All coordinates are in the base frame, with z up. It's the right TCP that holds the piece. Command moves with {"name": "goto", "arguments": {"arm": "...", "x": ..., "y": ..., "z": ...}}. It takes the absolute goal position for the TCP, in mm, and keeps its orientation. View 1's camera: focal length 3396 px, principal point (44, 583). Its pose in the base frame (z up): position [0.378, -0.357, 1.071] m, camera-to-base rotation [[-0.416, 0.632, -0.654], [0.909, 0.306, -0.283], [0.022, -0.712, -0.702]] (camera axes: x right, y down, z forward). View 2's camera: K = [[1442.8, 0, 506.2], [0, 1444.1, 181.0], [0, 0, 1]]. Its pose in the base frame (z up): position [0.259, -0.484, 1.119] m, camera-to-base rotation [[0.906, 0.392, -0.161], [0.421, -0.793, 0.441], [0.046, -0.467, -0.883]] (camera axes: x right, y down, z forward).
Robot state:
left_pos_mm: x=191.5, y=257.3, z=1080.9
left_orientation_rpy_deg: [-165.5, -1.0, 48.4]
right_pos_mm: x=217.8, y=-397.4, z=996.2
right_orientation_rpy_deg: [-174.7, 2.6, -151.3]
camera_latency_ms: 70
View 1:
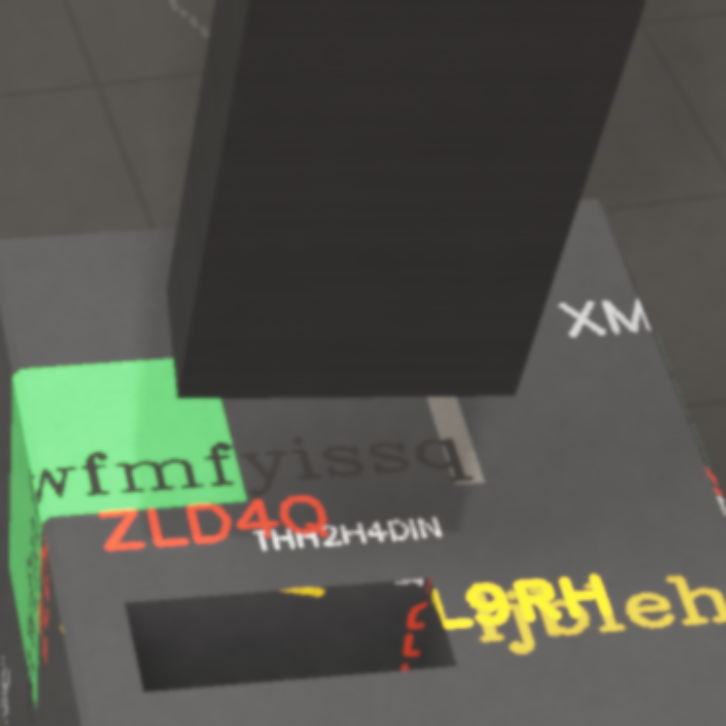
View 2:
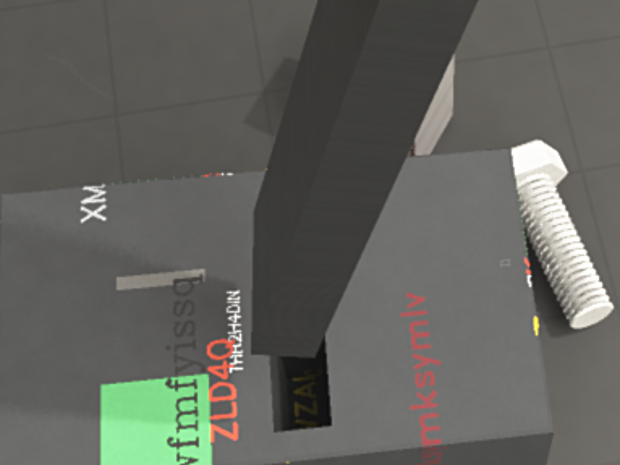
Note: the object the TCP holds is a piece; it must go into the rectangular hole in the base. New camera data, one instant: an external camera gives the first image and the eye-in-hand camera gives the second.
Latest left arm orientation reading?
[-165.5, -1.0, 48.4]

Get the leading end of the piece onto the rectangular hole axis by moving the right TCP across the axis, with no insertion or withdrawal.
{"name": "goto", "arguments": {"arm": "right", "x": 218.6, "y": -398.6, "z": 996.2}}
